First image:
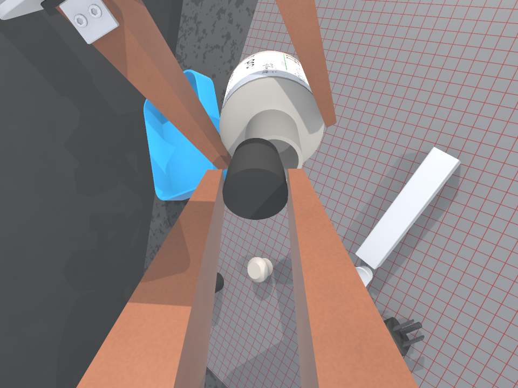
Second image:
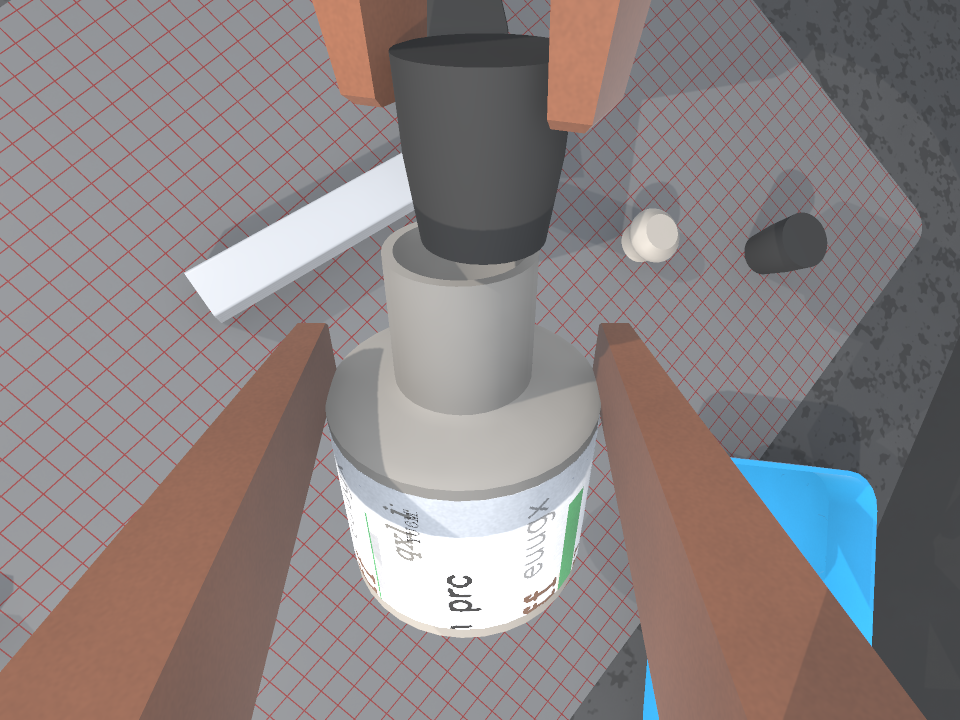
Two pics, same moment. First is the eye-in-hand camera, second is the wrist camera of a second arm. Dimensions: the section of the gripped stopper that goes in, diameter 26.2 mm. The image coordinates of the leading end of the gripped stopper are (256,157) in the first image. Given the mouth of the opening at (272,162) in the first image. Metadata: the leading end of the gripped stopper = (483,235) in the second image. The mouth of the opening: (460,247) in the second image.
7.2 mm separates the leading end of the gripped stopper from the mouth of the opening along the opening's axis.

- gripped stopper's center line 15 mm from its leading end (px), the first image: (255,175)
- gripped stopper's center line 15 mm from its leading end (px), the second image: (483,149)
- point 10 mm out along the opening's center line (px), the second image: (459,198)
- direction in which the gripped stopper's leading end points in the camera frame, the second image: [0.00, 0.80, 0.60]
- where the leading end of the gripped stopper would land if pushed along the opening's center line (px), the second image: (483,271)
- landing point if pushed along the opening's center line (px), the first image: (256,150)
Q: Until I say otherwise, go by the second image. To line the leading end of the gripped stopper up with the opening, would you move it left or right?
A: left
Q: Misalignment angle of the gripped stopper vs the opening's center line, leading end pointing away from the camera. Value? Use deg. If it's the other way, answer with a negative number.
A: 0
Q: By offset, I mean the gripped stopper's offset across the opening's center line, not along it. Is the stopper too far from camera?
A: No
